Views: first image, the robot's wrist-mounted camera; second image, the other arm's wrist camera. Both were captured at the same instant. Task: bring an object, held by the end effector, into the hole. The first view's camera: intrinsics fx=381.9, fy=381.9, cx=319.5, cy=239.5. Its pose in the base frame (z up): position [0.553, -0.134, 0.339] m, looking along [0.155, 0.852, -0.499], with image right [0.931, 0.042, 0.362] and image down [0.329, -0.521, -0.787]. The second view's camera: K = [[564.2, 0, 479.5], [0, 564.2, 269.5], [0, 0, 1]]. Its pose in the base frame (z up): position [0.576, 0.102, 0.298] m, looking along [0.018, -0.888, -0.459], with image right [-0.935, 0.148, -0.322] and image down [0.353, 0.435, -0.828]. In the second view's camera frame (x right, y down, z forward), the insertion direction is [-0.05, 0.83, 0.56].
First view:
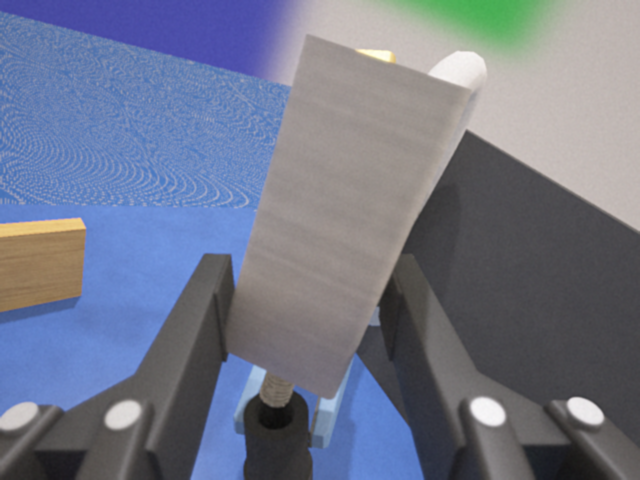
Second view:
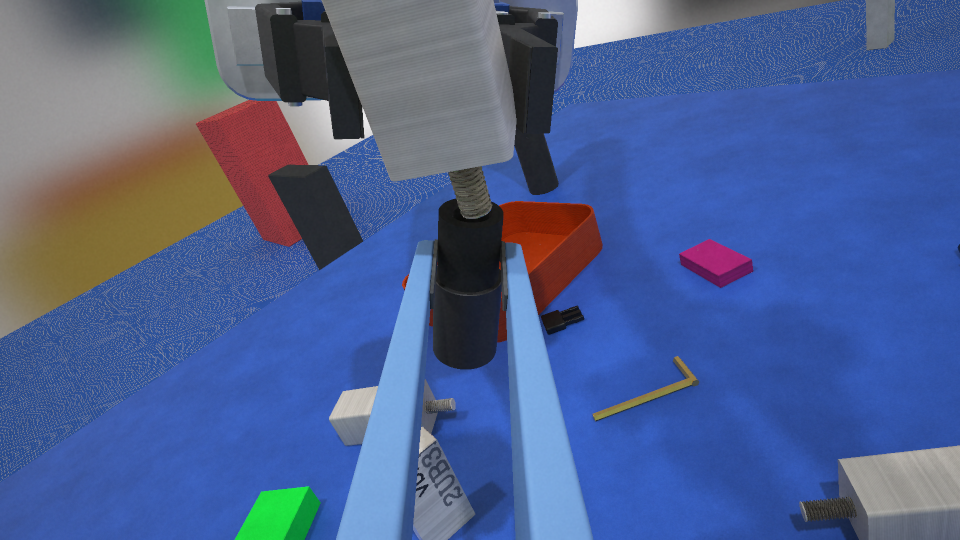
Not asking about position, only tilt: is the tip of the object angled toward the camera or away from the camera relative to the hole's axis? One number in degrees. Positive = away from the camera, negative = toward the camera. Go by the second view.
4
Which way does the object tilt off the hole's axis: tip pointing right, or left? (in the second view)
right
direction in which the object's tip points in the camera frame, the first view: [-0.31, 0.87, 0.37]
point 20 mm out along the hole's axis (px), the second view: (473, 150)
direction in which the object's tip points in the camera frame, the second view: [0.24, 0.77, 0.59]
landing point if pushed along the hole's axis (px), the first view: (274, 401)
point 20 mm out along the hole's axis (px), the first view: (274, 360)
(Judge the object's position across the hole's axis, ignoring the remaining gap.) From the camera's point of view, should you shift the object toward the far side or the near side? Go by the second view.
The far side
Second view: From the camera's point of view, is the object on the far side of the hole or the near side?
The near side
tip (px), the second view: (476, 210)
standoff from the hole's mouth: 2.7 mm
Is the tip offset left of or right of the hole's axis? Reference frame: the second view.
right
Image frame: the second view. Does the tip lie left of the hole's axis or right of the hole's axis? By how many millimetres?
right, 1.7 mm
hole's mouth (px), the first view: (276, 411)
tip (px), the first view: (274, 394)
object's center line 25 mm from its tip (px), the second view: (454, 134)
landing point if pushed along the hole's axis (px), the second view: (476, 218)
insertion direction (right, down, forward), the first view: [-0.02, 0.92, 0.39]
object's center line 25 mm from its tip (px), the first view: (297, 332)
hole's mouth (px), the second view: (471, 212)
